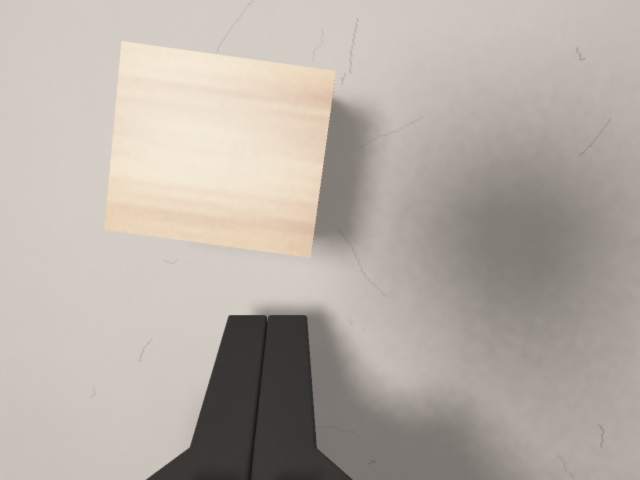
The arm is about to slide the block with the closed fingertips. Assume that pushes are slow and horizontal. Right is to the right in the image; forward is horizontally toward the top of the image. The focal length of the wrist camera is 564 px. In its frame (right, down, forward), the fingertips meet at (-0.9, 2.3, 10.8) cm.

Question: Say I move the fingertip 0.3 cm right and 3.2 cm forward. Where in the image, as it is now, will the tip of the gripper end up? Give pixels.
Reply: (287, 193)

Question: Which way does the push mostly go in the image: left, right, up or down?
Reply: up

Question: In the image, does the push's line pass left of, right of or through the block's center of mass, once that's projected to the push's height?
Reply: Right of it

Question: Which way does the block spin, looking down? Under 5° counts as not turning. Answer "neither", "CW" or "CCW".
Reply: CCW

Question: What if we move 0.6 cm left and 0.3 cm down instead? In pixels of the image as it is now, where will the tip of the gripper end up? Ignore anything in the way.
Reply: (239, 354)
